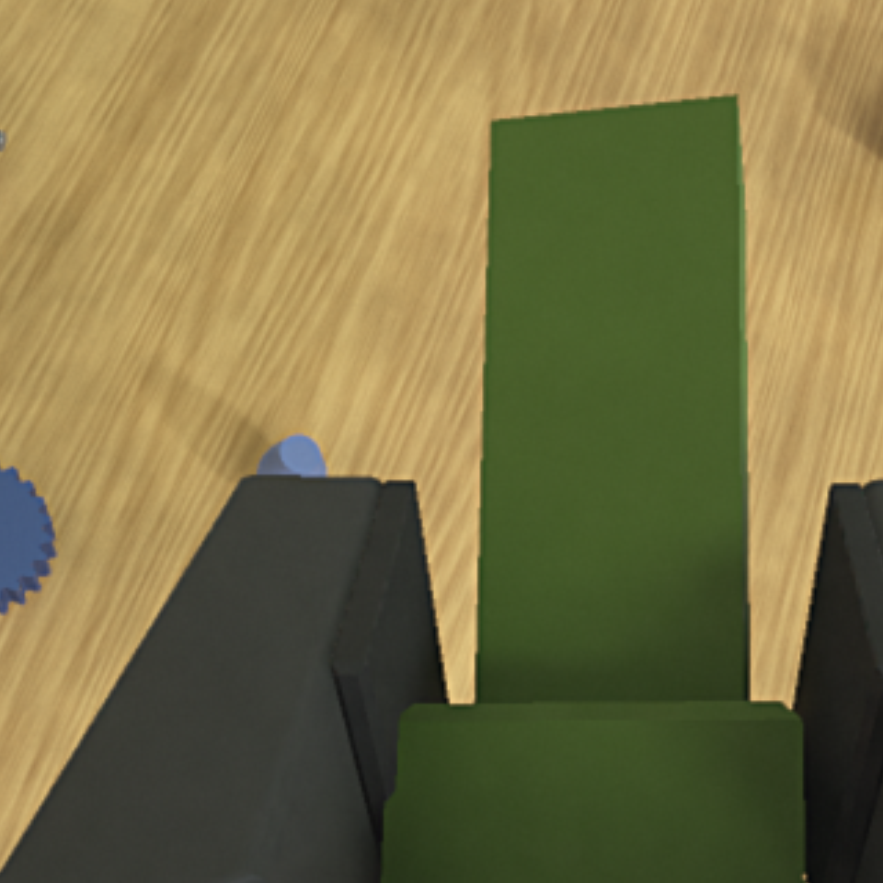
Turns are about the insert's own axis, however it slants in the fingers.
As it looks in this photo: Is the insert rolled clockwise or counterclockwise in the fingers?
Counterclockwise
